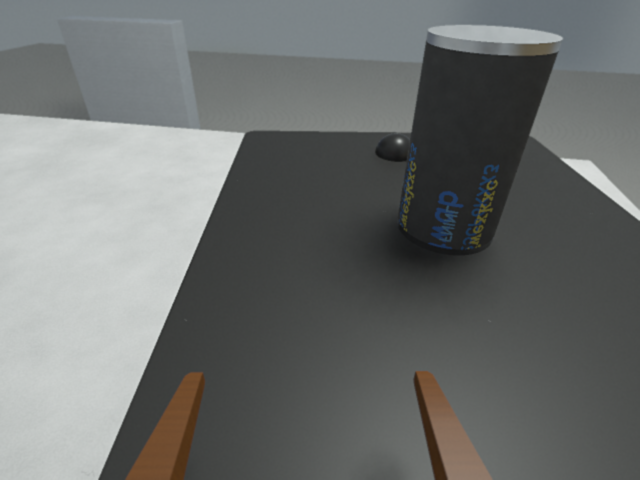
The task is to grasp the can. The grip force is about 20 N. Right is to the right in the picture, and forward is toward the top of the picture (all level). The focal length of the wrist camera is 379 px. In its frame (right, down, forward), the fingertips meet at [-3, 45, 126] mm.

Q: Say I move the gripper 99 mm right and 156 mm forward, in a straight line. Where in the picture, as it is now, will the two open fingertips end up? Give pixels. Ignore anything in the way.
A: [410, 173] and [514, 173]

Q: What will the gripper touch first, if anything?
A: The can

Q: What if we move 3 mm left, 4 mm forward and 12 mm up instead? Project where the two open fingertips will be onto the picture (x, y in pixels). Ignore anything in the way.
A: [192, 344] and [409, 343]

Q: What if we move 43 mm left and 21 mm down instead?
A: [94, 410] and [288, 408]

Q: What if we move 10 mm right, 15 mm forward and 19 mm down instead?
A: [247, 371] and [424, 370]

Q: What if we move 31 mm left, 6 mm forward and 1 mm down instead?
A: [117, 360] and [320, 359]
